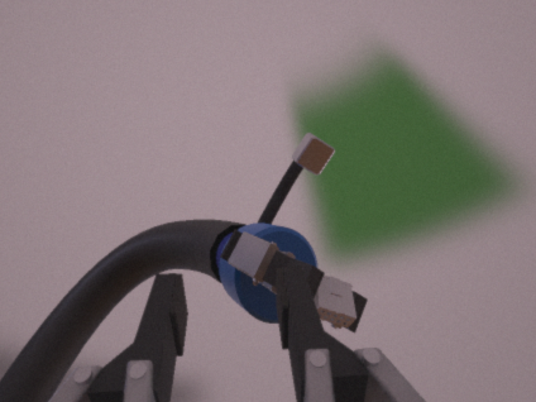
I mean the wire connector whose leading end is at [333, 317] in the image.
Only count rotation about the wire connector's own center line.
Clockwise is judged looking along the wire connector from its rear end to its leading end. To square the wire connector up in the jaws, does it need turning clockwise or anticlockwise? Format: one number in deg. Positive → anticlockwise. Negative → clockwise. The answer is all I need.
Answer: 16
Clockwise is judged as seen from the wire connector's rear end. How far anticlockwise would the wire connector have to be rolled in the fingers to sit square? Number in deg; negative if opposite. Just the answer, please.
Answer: 16
